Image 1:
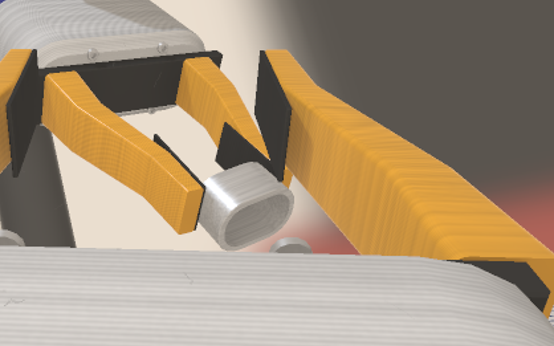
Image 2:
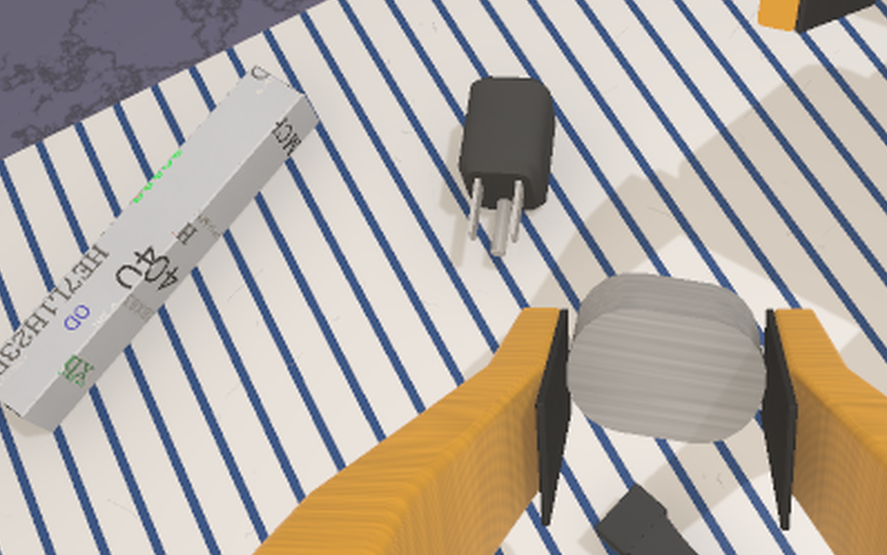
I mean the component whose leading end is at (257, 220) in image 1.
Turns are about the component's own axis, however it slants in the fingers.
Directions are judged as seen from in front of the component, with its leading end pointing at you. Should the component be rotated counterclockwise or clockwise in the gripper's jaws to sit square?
Clockwise
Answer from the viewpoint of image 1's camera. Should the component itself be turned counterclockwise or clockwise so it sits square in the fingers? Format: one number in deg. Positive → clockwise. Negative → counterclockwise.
10
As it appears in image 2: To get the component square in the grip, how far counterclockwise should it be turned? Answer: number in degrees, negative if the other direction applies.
10
